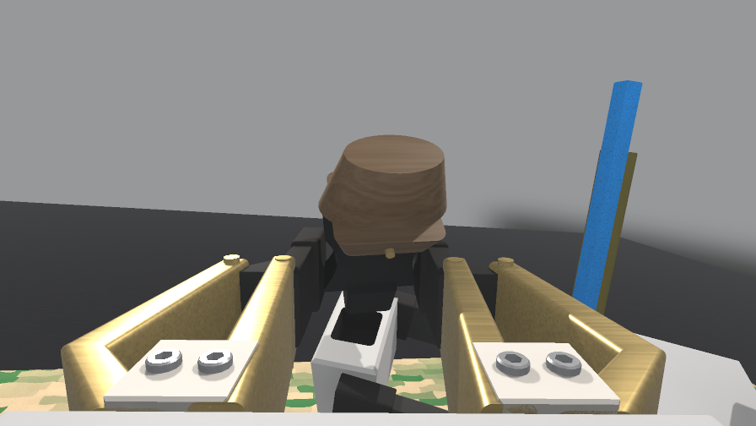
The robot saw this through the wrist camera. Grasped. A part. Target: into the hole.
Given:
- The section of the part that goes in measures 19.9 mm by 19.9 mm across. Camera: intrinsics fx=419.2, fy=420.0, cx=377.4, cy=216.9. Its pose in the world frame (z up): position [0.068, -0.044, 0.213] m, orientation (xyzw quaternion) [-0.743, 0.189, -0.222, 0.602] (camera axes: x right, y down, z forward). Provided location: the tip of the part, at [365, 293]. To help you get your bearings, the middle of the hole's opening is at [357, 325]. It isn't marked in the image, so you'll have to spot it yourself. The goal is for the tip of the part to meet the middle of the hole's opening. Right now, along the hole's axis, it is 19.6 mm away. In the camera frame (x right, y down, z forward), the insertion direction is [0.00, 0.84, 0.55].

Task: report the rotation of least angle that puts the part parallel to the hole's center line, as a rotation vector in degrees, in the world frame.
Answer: [-17, 2, -5]
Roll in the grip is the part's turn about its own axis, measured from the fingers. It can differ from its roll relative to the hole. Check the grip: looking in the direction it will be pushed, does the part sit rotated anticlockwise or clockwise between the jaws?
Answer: It sits rotated anticlockwise between the jaws.
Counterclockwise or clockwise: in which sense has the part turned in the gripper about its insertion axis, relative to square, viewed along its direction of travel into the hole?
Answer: Counterclockwise
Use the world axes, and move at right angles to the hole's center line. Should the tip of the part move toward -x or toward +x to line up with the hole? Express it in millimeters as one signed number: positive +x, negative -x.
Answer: -3.8
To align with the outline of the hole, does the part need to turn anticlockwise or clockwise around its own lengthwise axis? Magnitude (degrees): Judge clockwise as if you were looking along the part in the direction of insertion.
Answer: clockwise, 24°
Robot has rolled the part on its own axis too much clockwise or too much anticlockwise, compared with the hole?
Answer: anticlockwise
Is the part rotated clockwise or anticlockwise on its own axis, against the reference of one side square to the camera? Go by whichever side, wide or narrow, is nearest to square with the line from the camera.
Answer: anticlockwise
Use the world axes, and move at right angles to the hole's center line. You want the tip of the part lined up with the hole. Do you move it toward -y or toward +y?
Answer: +y
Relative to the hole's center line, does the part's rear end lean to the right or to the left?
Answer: right
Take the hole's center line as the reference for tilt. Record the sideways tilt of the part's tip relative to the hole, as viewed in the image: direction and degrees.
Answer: Left, 7°
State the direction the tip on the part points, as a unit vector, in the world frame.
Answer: [0.30, 0.54, -0.79]
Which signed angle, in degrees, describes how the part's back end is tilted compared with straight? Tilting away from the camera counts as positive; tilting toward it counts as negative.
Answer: -16°
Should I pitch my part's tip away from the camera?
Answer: No.
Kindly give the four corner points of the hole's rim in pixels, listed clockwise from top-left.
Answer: [342, 306], [383, 313], [373, 346], [329, 338]
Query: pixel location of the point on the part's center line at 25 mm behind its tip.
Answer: [372, 260]
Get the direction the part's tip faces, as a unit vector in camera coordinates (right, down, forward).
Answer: [-0.13, 0.65, 0.74]
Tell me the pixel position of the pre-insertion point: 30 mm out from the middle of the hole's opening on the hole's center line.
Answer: [355, 276]
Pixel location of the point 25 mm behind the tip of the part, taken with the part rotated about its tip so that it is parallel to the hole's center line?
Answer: [364, 247]
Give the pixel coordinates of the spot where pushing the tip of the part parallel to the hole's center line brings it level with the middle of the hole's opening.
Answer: [366, 324]
